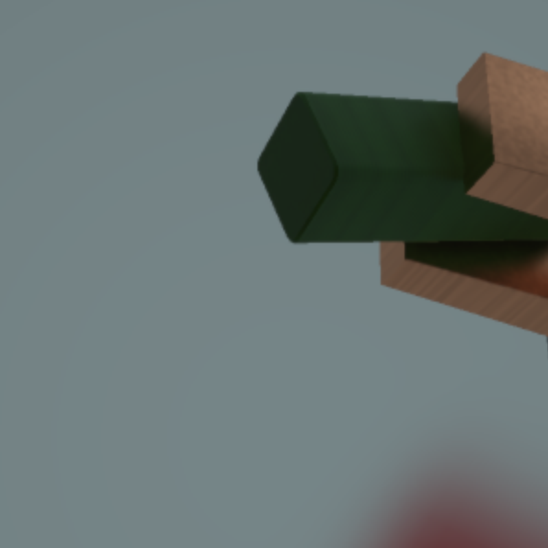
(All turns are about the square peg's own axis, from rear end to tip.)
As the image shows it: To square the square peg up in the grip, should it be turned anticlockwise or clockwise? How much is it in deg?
7° clockwise
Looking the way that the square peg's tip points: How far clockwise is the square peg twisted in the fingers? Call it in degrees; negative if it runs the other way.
+7
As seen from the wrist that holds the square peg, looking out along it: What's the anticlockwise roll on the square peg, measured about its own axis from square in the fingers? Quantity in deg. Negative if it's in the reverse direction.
-7
